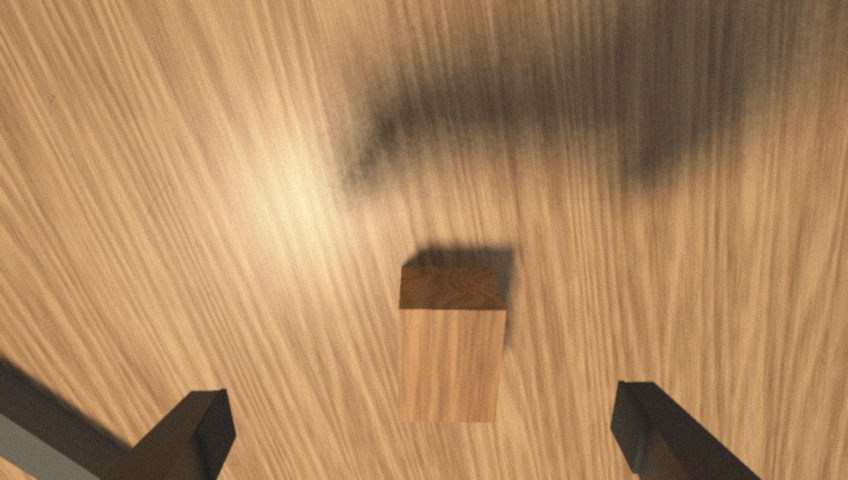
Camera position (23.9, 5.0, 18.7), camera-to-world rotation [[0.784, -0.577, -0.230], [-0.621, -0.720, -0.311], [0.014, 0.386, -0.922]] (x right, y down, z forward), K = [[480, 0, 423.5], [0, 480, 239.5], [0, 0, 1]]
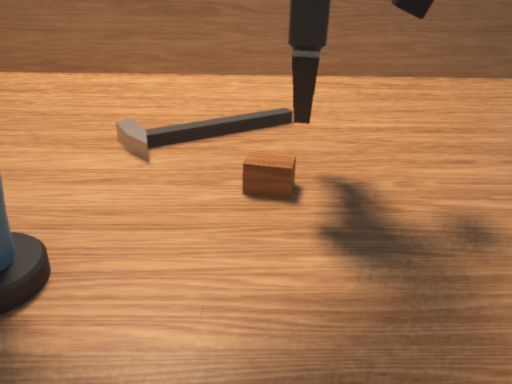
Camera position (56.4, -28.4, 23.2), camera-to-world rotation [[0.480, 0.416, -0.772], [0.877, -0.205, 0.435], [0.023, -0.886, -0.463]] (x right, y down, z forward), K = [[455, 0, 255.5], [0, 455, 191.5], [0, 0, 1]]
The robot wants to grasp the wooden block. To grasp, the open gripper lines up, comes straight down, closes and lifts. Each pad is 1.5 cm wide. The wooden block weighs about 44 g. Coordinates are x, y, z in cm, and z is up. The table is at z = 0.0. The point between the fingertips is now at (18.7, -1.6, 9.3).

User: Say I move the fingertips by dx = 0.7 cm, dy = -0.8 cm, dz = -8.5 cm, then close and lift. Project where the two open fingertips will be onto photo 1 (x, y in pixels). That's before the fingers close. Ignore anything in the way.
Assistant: (330, 267) and (559, 263)

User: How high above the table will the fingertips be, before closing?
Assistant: 0.9 cm

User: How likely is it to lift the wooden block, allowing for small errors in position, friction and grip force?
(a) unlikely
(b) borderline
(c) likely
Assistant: b

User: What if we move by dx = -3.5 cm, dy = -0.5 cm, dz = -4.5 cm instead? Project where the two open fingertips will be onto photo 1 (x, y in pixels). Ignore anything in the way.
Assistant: (220, 377) and (486, 372)

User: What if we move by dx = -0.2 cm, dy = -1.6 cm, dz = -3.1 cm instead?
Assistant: (301, 374) and (597, 368)

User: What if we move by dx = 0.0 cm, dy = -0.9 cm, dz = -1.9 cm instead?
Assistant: (276, 385) and (602, 378)

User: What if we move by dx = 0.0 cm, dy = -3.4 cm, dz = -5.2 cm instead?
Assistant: (350, 365) and (605, 360)
